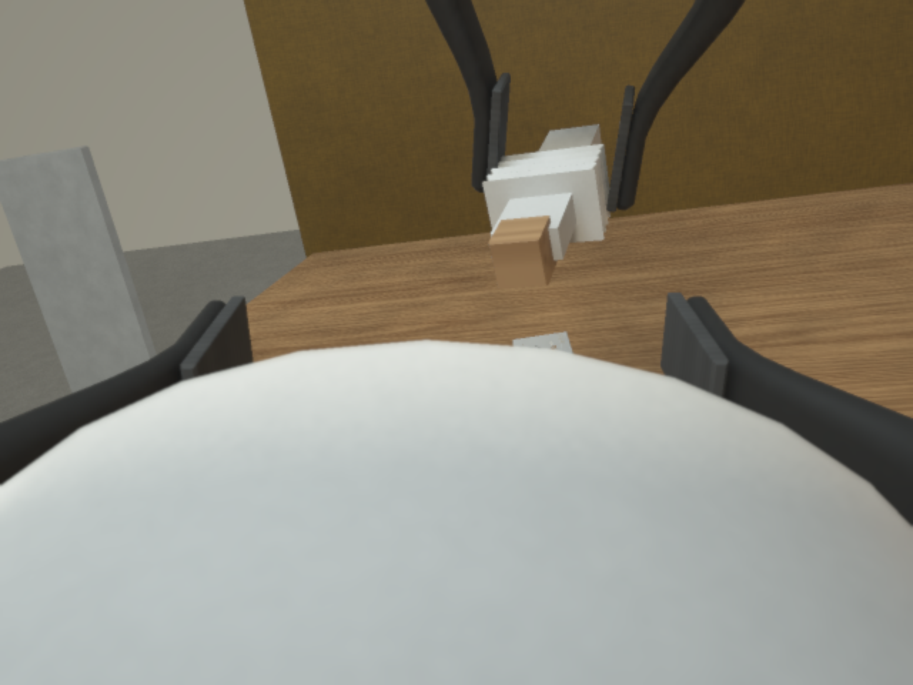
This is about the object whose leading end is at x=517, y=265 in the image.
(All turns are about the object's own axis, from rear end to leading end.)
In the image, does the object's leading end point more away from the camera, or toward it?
toward

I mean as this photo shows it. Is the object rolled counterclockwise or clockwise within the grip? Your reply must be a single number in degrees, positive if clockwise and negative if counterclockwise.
-15

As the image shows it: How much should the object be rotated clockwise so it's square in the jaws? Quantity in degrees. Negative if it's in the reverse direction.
15

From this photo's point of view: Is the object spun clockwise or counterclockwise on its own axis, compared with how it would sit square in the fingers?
counterclockwise
